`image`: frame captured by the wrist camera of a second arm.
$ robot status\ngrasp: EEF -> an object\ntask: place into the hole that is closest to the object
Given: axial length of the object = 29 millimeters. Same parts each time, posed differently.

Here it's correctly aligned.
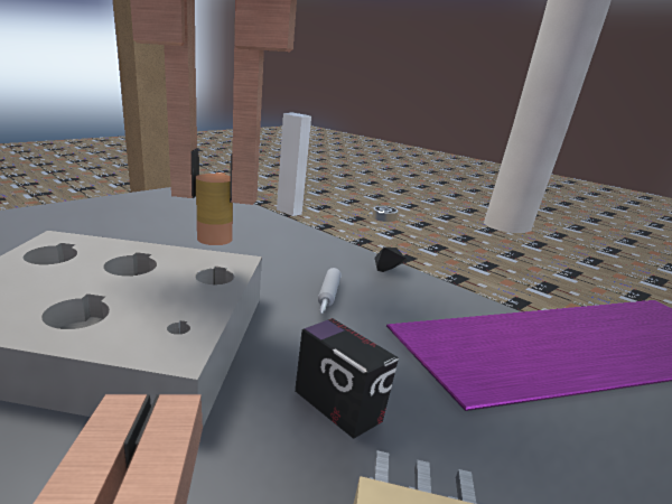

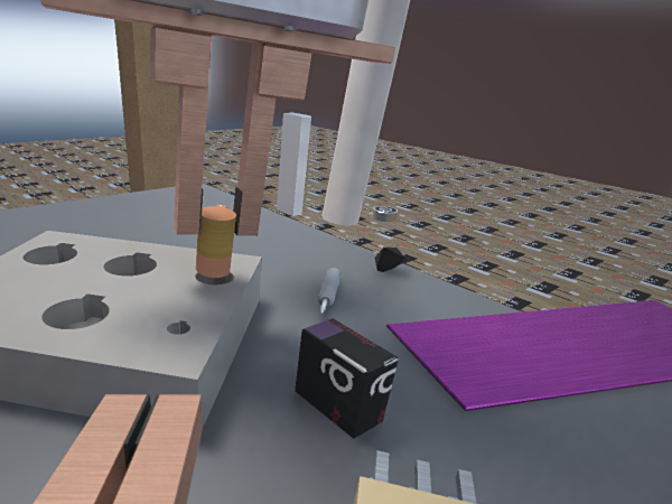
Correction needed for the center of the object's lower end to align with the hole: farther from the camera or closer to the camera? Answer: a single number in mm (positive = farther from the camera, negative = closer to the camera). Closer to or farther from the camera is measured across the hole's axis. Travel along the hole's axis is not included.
3
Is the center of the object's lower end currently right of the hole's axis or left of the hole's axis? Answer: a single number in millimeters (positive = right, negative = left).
-1
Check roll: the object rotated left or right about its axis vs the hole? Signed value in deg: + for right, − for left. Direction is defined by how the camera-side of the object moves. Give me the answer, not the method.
4.9
